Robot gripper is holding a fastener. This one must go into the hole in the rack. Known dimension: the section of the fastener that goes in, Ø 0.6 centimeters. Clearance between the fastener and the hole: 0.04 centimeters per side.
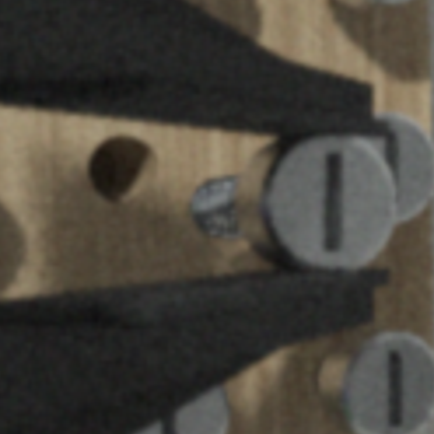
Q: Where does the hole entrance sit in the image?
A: x=124, y=169

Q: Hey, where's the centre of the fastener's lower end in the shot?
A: x=220, y=207

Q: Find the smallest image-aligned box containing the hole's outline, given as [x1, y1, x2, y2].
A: [87, 134, 159, 204]

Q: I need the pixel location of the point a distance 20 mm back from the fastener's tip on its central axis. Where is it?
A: x=308, y=203

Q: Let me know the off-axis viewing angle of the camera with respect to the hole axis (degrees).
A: 17 degrees

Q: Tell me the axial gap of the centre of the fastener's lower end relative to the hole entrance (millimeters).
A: 10.1 mm

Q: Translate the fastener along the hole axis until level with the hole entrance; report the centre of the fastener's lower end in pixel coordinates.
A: x=182, y=208

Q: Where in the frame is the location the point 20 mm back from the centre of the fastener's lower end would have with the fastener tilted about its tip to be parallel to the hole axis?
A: x=312, y=207

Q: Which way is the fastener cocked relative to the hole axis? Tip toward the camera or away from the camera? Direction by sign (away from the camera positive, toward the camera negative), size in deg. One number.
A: 1

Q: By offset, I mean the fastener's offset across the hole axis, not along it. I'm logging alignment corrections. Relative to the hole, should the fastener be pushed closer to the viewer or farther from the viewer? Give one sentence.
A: It should be pushed closer to the viewer.

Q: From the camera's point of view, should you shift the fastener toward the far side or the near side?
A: The near side

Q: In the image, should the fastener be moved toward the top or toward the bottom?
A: Top

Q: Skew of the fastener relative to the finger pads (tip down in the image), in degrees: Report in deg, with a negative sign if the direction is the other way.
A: 1
